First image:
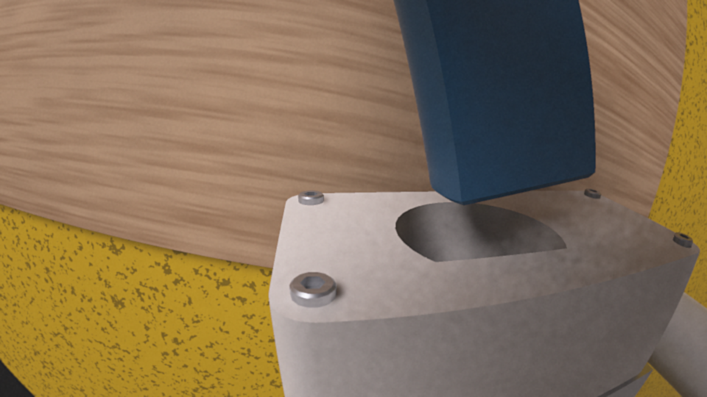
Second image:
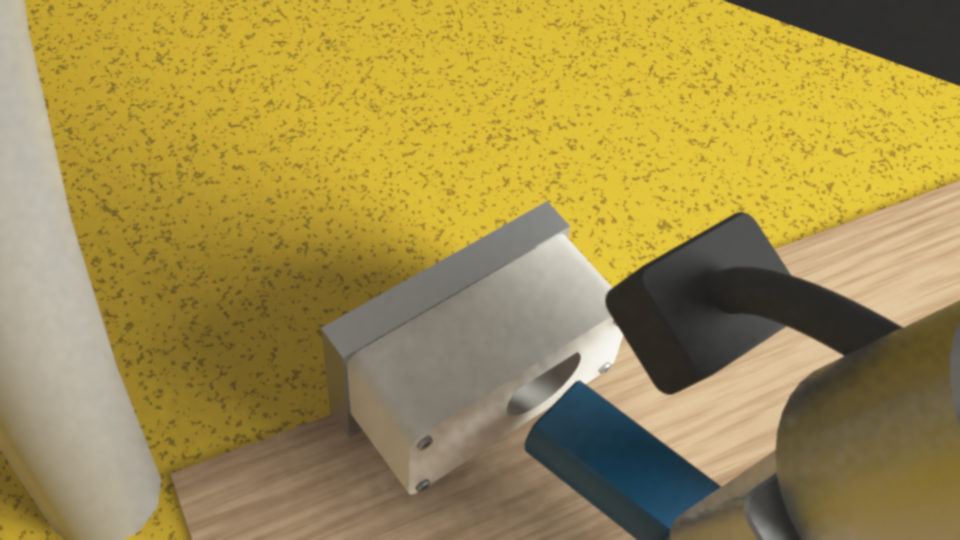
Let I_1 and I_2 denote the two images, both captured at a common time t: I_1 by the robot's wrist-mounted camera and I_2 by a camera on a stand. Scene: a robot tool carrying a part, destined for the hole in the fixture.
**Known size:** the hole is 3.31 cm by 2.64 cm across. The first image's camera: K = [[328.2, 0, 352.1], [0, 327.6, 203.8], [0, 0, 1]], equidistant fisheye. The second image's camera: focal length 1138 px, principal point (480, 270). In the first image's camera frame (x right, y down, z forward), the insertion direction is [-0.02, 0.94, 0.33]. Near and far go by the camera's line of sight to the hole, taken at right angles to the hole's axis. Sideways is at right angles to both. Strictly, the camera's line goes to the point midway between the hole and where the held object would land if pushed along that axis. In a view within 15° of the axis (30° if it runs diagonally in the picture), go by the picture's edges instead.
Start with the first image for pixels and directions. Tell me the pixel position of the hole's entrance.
(482, 231)
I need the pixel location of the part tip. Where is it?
(512, 177)
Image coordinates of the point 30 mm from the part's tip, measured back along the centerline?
(488, 10)
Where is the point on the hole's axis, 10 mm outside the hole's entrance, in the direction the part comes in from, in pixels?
(490, 178)
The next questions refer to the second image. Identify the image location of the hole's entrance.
(544, 384)
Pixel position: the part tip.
(550, 413)
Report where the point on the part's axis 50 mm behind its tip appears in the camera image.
(668, 504)
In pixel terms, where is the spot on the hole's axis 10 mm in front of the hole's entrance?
(561, 405)
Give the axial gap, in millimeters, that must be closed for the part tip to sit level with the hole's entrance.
10.3 mm
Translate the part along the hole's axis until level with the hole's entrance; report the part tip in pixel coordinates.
(532, 391)
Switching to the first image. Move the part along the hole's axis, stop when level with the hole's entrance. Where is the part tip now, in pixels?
(504, 228)
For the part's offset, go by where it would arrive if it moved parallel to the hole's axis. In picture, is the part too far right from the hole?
Yes
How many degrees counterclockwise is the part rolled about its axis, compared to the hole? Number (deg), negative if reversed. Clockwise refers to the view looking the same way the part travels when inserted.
-9
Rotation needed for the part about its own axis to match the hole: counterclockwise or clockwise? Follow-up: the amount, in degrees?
Counterclockwise, 9°
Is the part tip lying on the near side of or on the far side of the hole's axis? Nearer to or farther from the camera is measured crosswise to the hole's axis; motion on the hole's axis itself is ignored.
Far side
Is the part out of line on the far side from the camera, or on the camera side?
On the far side from the camera, 3.2 mm.
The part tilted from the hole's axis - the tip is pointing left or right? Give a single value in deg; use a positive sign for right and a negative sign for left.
+12
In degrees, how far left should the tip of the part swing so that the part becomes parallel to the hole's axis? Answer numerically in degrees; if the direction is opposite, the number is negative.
+12
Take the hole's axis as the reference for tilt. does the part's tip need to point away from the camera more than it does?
no
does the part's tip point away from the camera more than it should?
yes
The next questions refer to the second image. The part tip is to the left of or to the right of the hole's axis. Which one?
Left
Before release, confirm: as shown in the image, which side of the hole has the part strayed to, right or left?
Left
